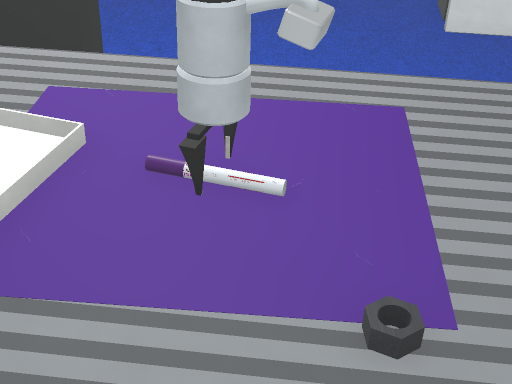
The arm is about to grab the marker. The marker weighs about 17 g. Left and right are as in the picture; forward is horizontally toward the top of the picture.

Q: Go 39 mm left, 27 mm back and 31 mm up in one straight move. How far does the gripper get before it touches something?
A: All the way
